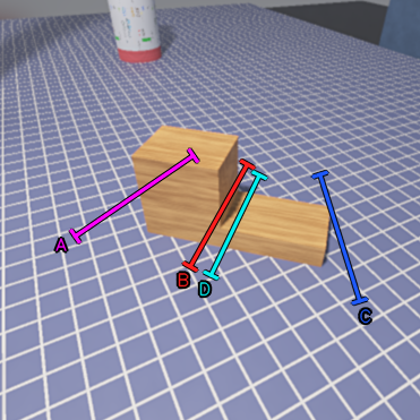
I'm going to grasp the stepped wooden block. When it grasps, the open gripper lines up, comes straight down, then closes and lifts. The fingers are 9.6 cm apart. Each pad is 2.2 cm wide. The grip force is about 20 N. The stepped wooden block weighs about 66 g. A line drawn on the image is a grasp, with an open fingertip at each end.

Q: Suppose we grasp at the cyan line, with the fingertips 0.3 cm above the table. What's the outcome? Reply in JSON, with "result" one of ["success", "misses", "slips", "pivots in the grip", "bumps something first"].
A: {"result": "success"}
